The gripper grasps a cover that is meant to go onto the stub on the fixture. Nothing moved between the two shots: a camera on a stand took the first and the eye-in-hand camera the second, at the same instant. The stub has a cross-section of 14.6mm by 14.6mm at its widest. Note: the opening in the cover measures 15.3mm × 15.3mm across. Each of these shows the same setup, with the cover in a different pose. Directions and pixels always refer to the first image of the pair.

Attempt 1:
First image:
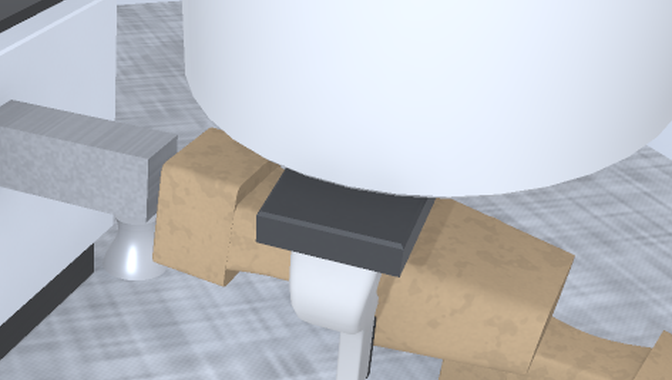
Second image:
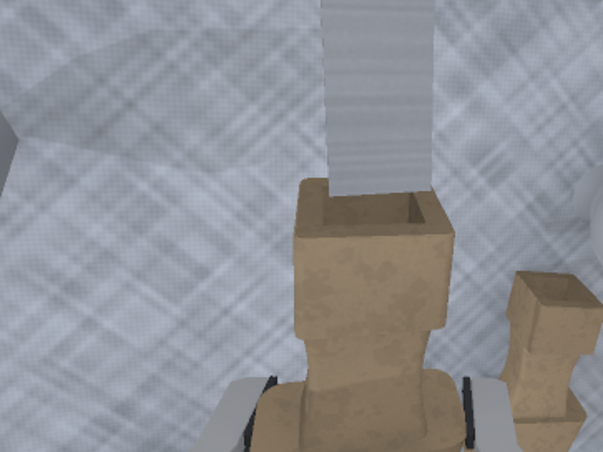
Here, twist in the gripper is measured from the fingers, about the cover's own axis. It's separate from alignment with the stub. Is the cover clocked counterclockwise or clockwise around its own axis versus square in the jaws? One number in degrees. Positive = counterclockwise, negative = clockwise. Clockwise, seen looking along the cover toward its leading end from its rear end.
-12
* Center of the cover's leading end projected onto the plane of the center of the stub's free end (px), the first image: (160, 188)

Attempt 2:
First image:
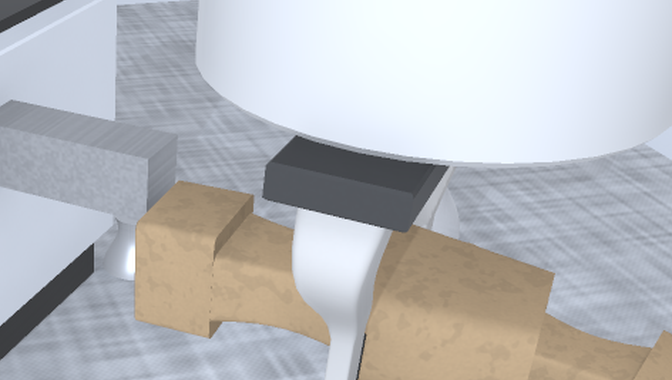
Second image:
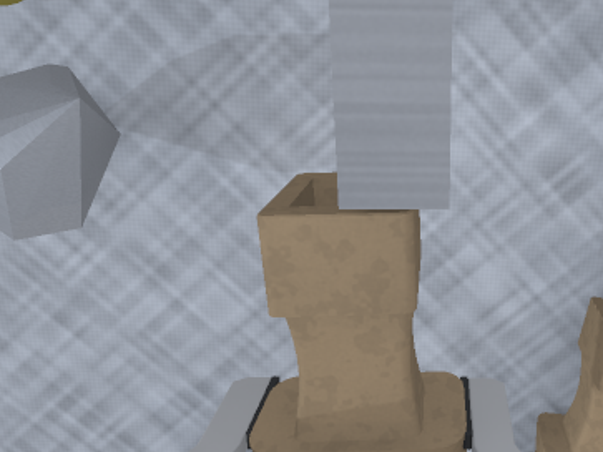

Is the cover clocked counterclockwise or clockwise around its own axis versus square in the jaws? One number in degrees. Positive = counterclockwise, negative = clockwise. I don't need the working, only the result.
0
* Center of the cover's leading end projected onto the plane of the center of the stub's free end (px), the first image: (140, 245)

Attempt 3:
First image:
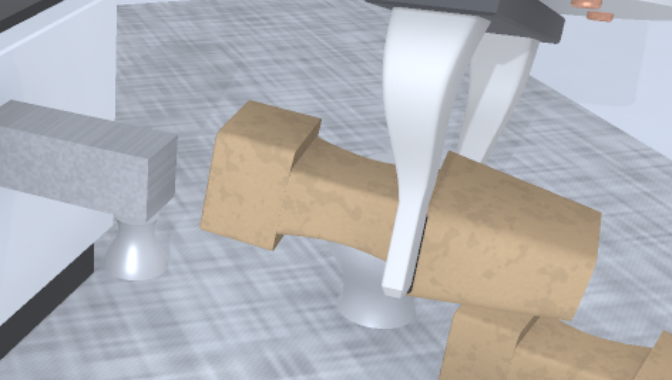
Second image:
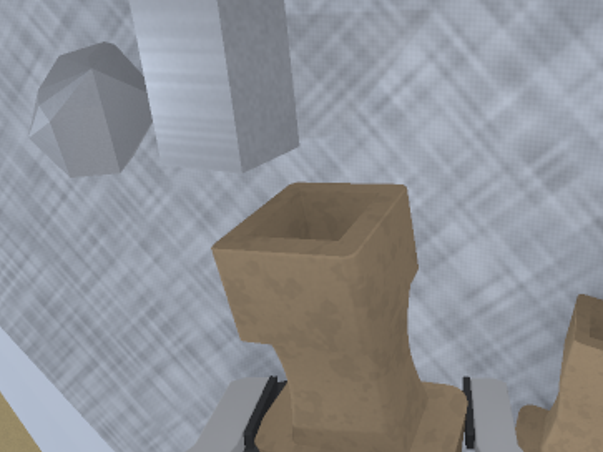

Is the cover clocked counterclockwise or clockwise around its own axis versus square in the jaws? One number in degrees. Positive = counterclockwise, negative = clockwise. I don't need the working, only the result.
16
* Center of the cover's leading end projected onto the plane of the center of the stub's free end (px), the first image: (188, 156)

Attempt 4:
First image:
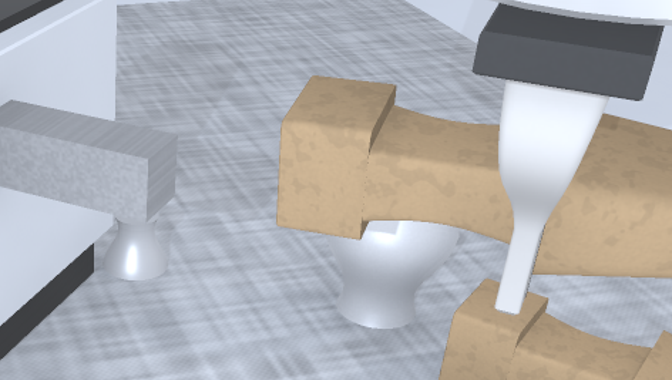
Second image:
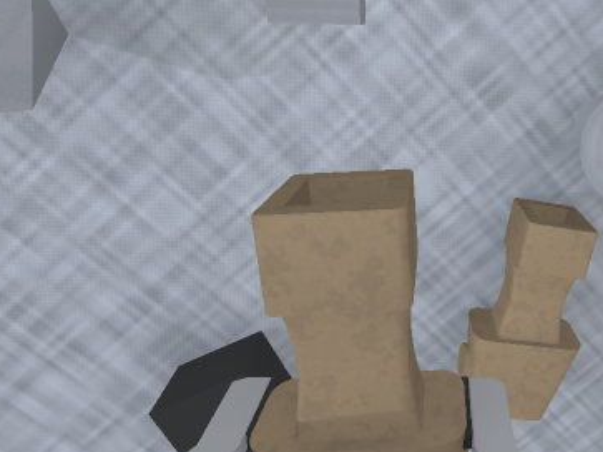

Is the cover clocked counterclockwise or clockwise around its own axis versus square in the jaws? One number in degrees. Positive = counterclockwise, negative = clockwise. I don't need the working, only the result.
0
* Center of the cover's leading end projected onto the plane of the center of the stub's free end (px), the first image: (171, 125)
